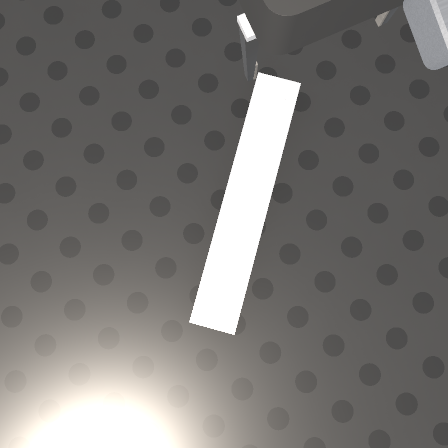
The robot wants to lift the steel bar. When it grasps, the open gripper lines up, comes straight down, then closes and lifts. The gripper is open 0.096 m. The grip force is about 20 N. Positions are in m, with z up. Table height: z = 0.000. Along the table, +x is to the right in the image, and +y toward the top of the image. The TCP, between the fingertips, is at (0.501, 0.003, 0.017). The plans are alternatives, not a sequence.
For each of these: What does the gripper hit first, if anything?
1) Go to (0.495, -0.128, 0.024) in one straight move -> Nothing
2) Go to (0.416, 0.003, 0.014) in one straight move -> Nothing
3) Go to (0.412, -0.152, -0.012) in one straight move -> The table
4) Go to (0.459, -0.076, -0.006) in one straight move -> The table
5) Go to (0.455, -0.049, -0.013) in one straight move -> The table
